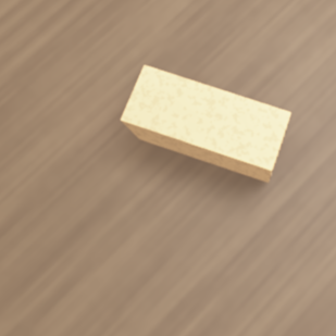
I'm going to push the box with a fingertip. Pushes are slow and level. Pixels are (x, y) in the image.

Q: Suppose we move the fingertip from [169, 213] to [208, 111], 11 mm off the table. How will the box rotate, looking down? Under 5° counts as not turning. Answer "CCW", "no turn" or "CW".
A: CW
